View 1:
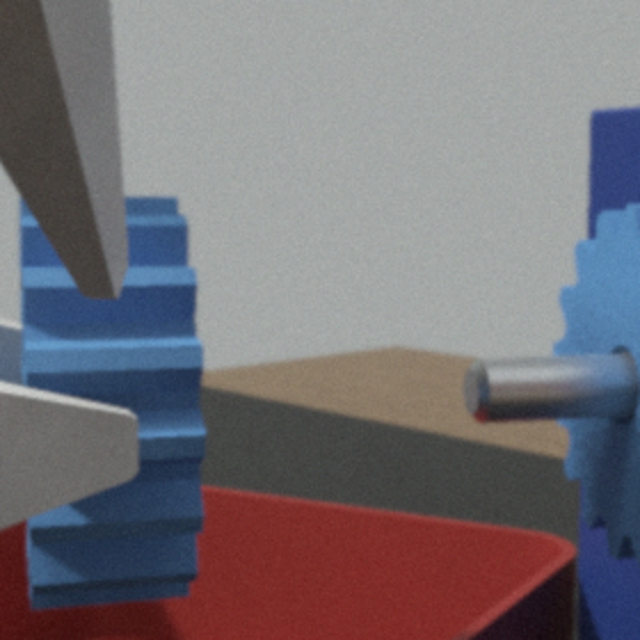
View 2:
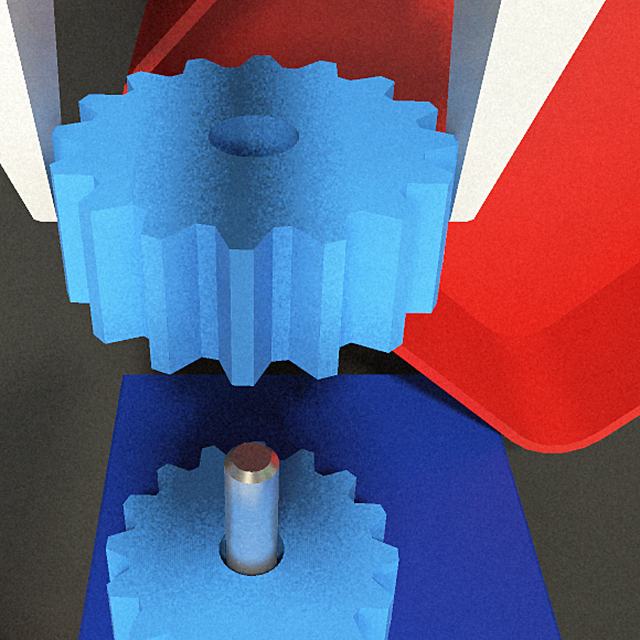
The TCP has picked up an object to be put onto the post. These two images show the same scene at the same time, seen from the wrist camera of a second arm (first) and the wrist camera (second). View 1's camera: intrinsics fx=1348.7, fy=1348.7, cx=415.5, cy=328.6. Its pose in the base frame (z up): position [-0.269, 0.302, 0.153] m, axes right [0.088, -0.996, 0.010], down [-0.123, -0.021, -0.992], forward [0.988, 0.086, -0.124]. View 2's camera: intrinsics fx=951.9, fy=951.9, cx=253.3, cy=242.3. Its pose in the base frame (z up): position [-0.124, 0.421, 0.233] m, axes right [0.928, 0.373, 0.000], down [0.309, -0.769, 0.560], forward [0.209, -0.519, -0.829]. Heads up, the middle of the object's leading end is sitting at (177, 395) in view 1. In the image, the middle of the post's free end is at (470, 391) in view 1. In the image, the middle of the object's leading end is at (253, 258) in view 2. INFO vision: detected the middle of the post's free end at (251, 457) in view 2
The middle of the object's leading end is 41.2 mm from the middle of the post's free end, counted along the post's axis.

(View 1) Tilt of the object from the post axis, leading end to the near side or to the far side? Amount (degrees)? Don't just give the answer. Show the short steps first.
If it were straight, the object would be seen about 83° from end-on
It's seen about 83° from end-on
Its tail end leans 83 - 83 = 0°
Answer: 0°
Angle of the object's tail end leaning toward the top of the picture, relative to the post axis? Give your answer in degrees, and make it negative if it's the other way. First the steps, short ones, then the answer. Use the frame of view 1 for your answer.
Leading end at (177, 395)
10 mm back along its center line: (101, 398)
If it were straight, that would be at (101, 398)
The difference has a component of 0.0 px toward the top of the picture
At about 7.62 px/mm, that's 0.0 / 7.62 = 0.0 mm
Its tail end leans asin(0.0 / 10) = 0° that way
Answer: 0
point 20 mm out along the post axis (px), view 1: (333, 397)
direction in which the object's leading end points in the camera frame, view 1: [0.96, -0.03, 0.29]
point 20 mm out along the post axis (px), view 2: (251, 366)
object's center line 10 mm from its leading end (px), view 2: (253, 198)
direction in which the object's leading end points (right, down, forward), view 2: [0.00, 0.83, 0.56]
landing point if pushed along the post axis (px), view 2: (253, 461)
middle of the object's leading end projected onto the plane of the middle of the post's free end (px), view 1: (469, 384)
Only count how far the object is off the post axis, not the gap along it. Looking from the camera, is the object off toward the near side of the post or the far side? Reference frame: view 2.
Near side
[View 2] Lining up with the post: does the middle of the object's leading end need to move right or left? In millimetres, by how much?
0.4 mm left
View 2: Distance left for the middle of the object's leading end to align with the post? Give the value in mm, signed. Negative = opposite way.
0.4
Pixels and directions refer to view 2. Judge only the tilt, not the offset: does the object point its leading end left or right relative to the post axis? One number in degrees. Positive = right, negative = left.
0
